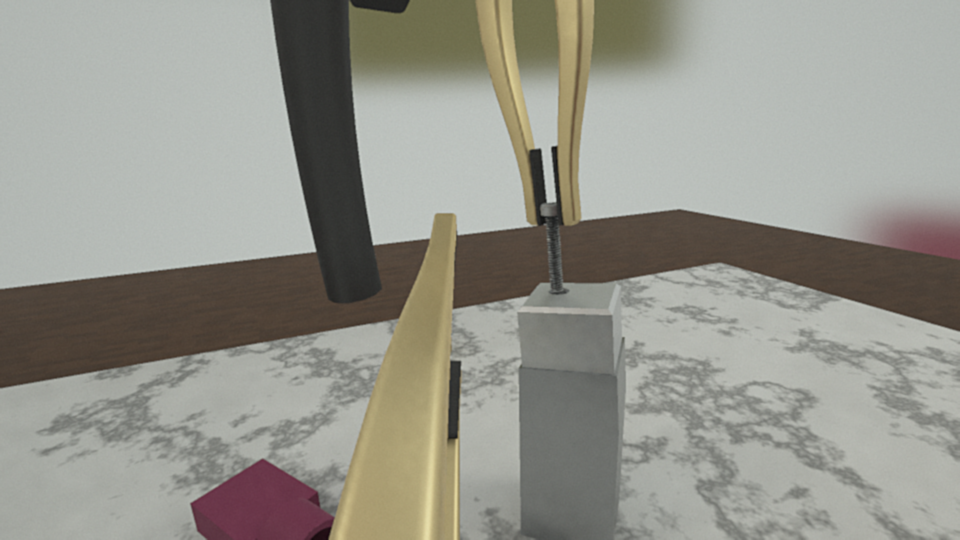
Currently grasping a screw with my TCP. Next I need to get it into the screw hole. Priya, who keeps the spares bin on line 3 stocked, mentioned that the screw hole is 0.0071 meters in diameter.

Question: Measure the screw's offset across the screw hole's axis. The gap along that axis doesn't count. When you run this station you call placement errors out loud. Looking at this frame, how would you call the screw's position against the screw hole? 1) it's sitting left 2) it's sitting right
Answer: 1

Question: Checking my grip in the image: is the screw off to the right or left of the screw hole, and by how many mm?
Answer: Left, 0.9 mm

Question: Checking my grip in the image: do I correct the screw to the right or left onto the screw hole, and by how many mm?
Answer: Right, 0.9 mm
